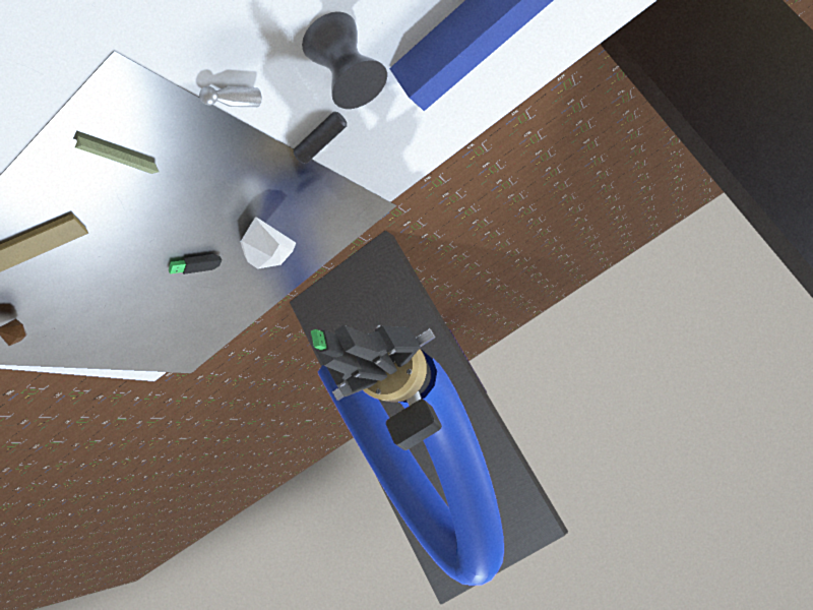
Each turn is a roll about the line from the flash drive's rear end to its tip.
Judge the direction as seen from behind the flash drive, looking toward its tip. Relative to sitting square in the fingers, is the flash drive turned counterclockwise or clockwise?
Counterclockwise
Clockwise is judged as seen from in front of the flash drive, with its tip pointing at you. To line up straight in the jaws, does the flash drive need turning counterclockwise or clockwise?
Counterclockwise
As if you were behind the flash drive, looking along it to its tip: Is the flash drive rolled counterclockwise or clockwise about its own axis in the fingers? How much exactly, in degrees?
Counterclockwise, 16°
